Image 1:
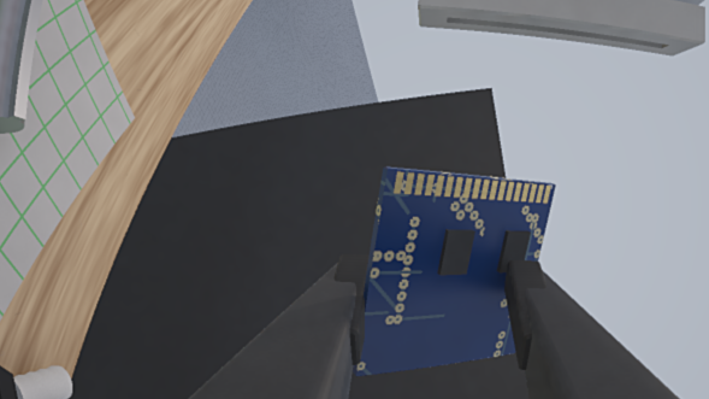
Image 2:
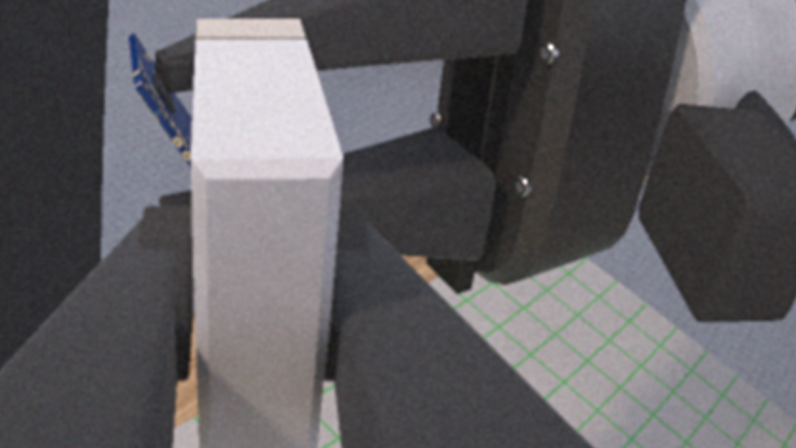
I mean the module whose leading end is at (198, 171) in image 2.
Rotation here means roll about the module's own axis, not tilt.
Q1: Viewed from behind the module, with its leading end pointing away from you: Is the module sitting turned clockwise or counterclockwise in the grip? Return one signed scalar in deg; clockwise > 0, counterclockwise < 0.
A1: +31
